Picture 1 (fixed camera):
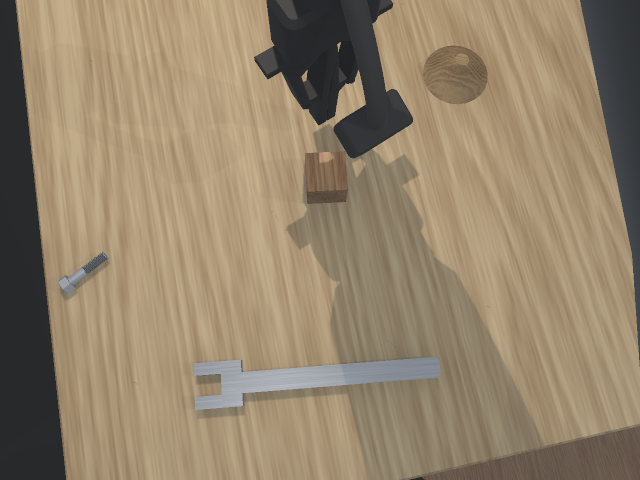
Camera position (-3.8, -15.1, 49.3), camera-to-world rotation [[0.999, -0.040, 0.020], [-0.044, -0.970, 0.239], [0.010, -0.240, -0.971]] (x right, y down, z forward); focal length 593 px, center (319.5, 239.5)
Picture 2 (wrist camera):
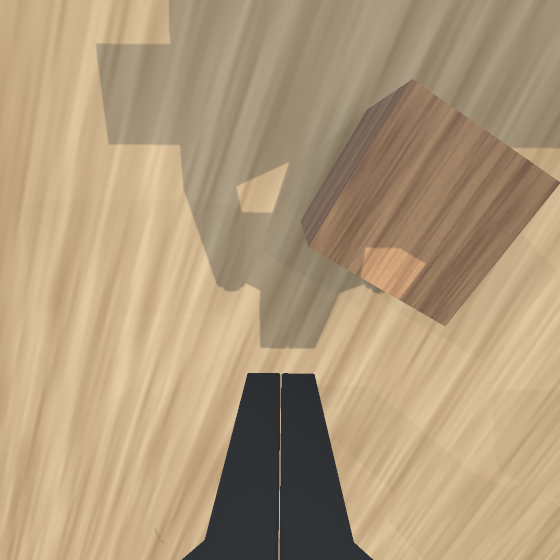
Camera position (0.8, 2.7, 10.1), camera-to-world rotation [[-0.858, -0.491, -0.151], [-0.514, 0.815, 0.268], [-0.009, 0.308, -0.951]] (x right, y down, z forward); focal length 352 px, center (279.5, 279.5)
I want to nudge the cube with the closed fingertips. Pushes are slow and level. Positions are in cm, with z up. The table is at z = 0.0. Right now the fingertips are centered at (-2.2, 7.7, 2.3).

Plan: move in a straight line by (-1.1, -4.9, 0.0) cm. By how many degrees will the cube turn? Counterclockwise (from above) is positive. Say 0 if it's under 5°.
35

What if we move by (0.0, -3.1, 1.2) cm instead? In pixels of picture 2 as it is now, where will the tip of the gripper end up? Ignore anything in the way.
(359, 325)

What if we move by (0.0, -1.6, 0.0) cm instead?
(313, 353)

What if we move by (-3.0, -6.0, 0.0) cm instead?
(530, 268)

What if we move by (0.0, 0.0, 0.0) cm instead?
(280, 397)
